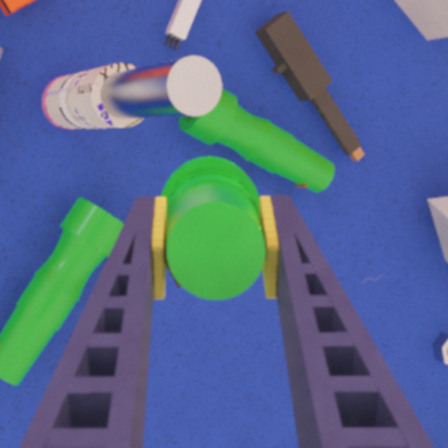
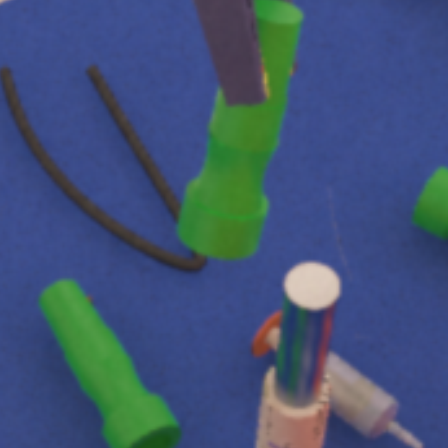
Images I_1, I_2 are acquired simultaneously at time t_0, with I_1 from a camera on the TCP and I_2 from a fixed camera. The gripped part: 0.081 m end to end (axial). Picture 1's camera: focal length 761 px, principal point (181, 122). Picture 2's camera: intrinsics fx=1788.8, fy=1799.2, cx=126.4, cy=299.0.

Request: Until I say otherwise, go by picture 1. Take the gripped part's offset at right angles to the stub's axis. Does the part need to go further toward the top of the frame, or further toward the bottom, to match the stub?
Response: Further toward the top

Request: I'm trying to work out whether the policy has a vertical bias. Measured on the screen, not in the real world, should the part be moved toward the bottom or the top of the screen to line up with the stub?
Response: Top

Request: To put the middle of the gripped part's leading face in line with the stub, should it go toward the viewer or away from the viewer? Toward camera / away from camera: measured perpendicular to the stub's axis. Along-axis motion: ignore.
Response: Toward

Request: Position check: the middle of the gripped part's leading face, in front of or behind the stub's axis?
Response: Behind

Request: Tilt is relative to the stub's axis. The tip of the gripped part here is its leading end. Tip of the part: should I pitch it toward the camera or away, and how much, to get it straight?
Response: Toward, 25°
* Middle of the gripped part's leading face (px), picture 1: (208, 203)
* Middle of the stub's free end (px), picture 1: (194, 85)
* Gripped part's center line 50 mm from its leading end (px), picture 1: (212, 227)
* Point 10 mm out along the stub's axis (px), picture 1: (209, 84)
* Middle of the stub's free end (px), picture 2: (312, 285)
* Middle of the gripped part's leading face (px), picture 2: (217, 237)
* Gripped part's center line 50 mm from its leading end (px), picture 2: (251, 100)
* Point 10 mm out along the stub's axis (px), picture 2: (315, 267)
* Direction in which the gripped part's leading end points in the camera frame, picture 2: [-0.18, 0.82, 0.54]
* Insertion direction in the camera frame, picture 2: [0.00, 0.56, 0.83]
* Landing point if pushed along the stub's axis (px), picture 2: (216, 249)
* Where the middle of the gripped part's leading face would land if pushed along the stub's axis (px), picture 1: (199, 201)

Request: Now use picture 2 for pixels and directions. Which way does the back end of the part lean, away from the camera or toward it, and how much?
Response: Away from the camera, 24 degrees.

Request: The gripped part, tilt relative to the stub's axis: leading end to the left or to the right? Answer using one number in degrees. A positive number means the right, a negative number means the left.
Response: -8

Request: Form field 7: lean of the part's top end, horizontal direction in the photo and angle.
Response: Right, 8°
